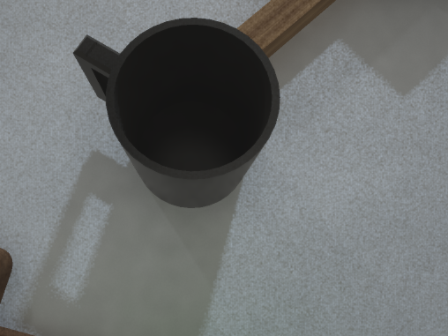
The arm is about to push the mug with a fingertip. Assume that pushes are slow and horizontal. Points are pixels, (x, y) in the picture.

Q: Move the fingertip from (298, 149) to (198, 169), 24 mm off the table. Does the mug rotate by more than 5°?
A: Yes.

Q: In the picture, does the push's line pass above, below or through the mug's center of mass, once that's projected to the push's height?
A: Below it

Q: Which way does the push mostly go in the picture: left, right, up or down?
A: left
